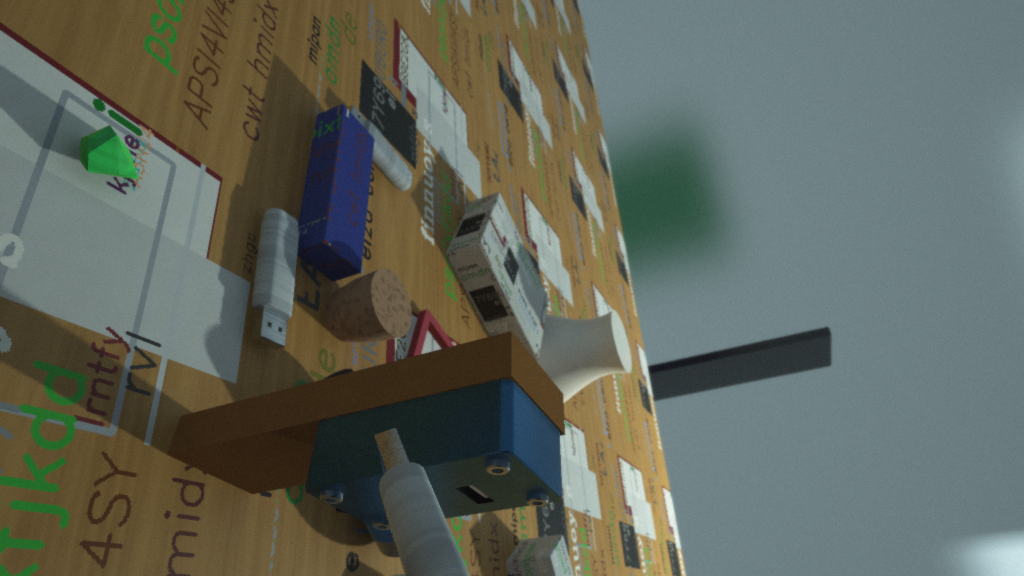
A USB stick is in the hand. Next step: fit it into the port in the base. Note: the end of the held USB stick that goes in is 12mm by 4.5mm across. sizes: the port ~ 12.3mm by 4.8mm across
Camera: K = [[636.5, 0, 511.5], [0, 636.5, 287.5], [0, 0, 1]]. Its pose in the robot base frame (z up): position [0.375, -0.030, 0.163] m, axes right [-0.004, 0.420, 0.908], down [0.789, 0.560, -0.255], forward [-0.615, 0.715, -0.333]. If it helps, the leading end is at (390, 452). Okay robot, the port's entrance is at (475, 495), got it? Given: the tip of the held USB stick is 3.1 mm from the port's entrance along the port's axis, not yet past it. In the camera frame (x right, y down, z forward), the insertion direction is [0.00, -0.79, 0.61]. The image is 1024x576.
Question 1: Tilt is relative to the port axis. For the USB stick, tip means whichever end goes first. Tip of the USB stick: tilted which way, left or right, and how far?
20° to the left
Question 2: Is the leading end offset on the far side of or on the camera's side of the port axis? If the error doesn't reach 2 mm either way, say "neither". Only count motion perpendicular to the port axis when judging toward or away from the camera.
camera's side
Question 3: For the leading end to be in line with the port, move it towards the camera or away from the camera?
away
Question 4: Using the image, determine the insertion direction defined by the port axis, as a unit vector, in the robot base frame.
[-1.00, 0.00, 0.00]
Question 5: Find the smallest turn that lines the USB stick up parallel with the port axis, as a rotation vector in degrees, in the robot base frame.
[0, 32, 11]
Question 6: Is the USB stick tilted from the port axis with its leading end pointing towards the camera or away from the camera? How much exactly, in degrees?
away, 27°
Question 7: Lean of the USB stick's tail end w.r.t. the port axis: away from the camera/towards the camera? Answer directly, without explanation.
towards
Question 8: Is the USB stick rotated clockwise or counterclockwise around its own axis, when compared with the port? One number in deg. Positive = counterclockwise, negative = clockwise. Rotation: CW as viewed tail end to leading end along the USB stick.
-25
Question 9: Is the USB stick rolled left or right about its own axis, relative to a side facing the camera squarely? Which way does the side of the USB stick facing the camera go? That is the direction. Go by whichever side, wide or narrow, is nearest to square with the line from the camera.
right
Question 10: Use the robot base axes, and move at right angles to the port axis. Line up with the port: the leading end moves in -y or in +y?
+y
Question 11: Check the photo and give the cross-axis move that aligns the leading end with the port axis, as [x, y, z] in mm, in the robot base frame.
[0.0, 36.1, 0.7]
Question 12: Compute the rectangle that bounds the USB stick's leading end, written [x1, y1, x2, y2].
[373, 426, 405, 477]
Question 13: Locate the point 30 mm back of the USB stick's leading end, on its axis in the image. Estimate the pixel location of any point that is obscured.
(433, 568)
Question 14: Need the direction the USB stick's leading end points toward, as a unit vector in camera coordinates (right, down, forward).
[-0.39, -0.43, 0.82]
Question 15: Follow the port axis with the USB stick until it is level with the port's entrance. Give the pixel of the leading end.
(392, 438)
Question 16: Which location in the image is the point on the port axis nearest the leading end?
(475, 507)
